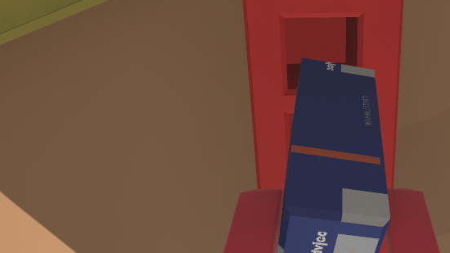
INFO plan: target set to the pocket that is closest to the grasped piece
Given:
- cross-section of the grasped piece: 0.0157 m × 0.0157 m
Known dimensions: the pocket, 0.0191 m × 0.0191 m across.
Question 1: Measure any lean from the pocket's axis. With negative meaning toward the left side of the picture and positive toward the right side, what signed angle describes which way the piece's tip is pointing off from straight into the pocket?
+9°
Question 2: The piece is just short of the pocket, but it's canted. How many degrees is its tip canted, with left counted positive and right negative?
-9°
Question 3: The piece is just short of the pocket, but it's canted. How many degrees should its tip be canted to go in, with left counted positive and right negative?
+9°
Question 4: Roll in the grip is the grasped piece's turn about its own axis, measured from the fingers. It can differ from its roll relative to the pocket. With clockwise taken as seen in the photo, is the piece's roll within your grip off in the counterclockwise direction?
No
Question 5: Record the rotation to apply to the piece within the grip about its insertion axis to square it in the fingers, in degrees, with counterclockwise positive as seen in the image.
+10°
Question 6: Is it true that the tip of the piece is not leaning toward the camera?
No
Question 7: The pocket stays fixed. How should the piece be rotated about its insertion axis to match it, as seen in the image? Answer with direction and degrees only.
counterclockwise 10 degrees
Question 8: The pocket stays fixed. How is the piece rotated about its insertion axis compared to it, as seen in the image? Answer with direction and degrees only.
clockwise 10 degrees
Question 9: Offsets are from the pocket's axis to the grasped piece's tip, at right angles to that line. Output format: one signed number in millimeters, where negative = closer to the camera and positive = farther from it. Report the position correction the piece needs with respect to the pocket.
-2.1
